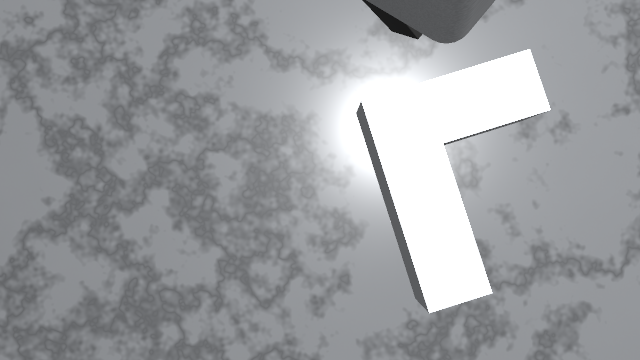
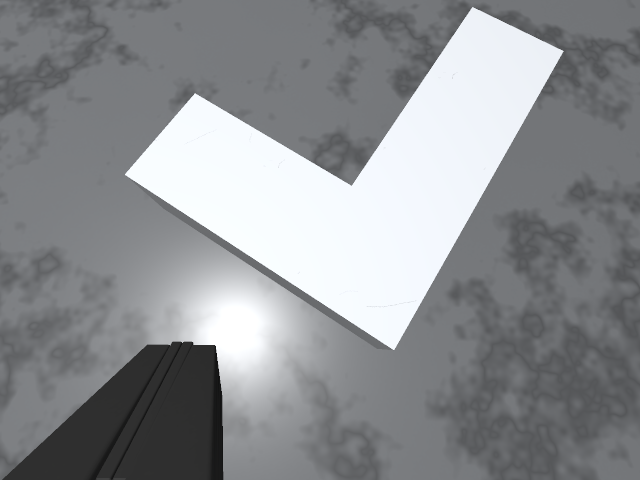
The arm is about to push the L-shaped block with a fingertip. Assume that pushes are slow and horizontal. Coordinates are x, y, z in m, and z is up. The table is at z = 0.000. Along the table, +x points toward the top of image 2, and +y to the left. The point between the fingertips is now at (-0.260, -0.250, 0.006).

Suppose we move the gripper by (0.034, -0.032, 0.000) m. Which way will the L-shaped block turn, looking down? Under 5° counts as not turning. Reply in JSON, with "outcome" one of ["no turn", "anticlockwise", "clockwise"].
{"outcome": "no turn"}
